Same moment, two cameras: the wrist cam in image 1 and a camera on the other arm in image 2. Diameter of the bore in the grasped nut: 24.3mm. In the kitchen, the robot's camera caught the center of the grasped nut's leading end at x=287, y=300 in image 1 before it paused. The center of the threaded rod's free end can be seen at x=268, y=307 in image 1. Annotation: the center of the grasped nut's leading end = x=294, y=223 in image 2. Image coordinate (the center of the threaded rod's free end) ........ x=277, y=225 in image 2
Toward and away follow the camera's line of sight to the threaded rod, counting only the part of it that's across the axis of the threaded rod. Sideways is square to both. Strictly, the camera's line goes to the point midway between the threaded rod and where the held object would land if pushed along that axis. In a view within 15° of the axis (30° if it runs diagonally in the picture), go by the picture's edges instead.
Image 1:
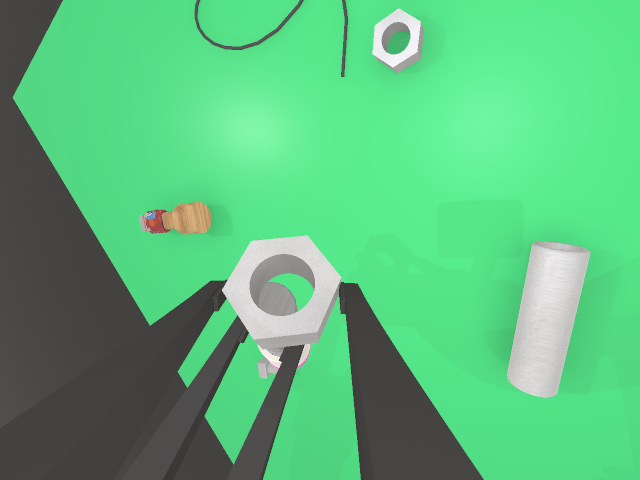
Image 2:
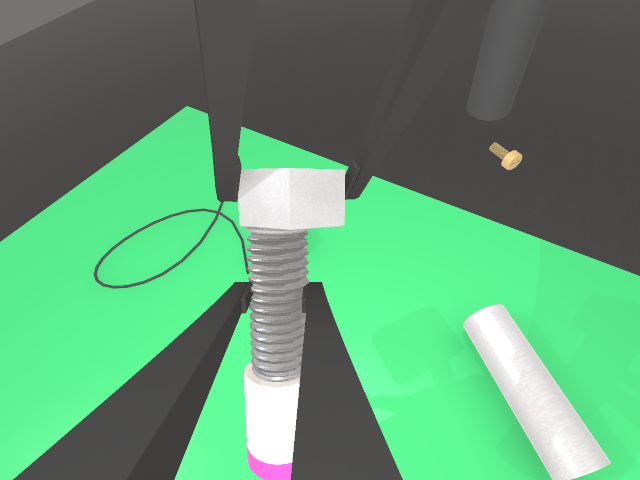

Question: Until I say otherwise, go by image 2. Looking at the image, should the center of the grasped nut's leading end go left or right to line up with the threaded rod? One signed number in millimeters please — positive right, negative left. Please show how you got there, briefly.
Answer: Leading end at x=294, y=223, threaded rod at x=277, y=225
Gap along the axis ≈ 0.2 mm
Pushed straight on, it lands at x=294, y=223
Its miss has a component of 16.7 px right
Scale that way ≈ 2.58 px/mm
Offset = 16.7 / 2.58 = 6.5 mm
Answer: -6.5

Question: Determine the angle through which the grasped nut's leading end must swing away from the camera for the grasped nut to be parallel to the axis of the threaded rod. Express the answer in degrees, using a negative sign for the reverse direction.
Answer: 0

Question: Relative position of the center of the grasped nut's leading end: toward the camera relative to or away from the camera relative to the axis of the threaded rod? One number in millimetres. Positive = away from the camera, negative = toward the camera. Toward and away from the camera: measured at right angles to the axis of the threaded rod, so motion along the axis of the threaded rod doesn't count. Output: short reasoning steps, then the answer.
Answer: Image 2: leading end at x=294, y=223, threaded rod at x=277, y=225
Image 1: leading end at x=287, y=300, threaded rod at x=268, y=307
Let g be the gap along the axis, d the offset away from image 2's camera, and s the offset to the right in image 2
s ≈ 6.5 mm
In image 2 it looks 0.8 mm out along the axis: 0.99 g + 0.12 d = 0.8
In image 1 it looks 8.3 mm across the axis (right is positive): 0.74 d + 0.67 s = 8.3
Solving: g = 0.2 mm, d = 5.3 mm
Answer: 5.3

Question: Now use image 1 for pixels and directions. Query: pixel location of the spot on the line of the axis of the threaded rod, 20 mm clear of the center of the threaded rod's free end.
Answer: x=260, y=292

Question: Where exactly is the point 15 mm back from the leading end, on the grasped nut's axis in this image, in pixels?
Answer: x=283, y=288

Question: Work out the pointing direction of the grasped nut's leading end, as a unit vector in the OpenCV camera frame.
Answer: [-0.02, 0.44, 0.90]

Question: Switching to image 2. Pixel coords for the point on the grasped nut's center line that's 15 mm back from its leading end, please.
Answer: x=293, y=184

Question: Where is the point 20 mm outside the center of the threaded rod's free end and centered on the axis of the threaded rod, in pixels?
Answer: x=276, y=171

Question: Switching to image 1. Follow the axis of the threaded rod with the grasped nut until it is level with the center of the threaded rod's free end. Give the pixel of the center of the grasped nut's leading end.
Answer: x=287, y=300
